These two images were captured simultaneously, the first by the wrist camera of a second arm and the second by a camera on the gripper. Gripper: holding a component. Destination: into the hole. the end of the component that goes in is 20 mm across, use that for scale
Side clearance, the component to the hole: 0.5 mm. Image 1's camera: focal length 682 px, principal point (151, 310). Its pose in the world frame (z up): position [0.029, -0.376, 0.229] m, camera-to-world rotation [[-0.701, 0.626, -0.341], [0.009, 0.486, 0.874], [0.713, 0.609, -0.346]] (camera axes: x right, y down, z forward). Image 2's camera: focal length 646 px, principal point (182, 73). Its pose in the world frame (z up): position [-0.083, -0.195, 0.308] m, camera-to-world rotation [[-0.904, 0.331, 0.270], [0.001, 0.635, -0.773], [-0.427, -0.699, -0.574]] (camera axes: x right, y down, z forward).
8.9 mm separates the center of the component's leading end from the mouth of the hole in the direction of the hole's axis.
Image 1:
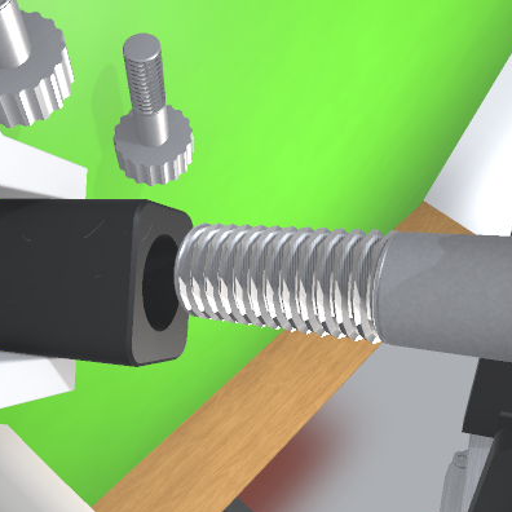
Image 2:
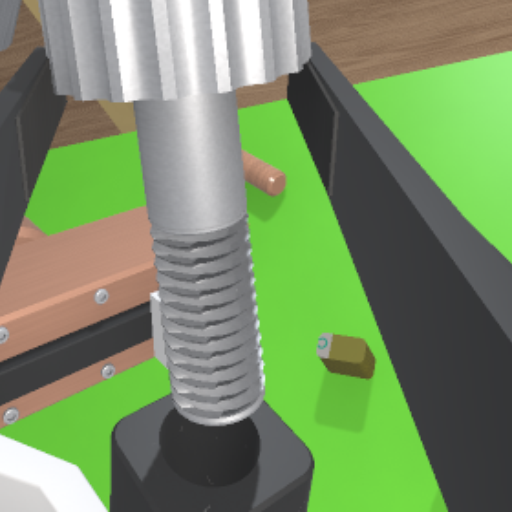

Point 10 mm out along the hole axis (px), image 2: (212, 402)
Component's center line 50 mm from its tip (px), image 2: (192, 164)
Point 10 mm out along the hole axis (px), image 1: (207, 285)
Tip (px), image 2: (218, 393)
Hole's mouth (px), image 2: (209, 438)
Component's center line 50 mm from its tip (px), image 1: (455, 293)
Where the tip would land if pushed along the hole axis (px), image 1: (160, 268)
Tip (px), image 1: (199, 270)
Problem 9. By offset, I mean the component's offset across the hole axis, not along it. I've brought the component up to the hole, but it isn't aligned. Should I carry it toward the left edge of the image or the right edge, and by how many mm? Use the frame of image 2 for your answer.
The left edge, 1 mm
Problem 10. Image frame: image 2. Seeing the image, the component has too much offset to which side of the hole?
The right
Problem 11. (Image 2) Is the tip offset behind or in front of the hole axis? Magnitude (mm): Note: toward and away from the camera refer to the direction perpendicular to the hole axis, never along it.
Behind, 3 mm
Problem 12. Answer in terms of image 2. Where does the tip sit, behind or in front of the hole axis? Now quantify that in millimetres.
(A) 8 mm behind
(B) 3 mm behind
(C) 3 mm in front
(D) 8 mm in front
B
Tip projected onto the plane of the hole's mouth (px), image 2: (215, 425)
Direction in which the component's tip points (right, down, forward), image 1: [-0.78, -0.11, 0.61]
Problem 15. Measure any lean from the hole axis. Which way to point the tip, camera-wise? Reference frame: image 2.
Away from the camera.
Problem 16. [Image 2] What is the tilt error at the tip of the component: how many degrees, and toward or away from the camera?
9° toward the camera
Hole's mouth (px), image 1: (163, 283)
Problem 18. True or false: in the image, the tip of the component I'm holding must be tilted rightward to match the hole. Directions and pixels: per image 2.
False
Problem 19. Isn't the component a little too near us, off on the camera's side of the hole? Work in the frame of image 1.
Yes
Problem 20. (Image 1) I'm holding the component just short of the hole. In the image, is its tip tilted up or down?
Up
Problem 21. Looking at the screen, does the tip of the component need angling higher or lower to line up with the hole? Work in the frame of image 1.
Lower
